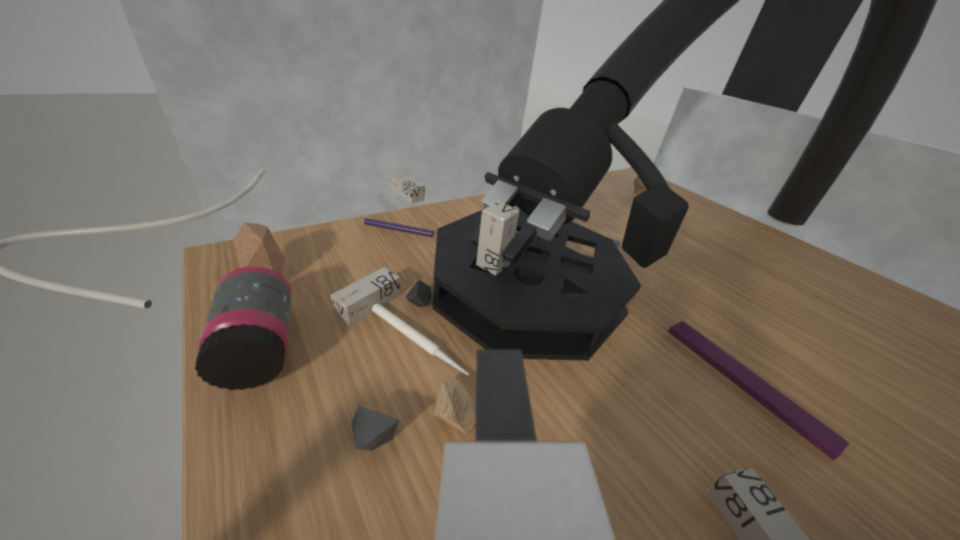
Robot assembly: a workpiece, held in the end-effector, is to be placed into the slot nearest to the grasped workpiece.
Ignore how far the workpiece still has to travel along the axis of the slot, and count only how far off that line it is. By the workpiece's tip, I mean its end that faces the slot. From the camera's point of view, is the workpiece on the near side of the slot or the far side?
The near side.
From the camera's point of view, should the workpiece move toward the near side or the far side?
Toward the far side.
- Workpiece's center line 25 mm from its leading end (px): (496,239)
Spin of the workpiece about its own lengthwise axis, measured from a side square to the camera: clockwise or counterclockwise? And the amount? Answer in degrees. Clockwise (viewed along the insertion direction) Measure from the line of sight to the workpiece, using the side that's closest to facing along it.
30.6° clockwise
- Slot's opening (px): (488,263)
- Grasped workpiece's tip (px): (492,265)
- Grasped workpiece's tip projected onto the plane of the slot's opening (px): (492,266)
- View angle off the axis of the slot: 54.7°
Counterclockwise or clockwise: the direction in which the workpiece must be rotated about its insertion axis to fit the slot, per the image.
counterclockwise
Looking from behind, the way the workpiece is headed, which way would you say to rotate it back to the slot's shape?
Counterclockwise.
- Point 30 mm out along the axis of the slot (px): (492,231)
